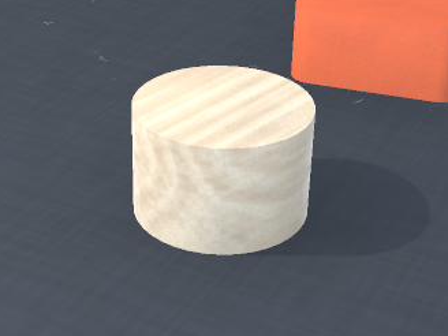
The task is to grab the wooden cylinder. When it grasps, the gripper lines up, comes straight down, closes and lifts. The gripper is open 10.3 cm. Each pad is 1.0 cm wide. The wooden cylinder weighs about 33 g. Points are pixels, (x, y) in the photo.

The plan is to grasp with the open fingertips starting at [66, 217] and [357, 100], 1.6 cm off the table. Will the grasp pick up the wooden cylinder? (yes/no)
yes
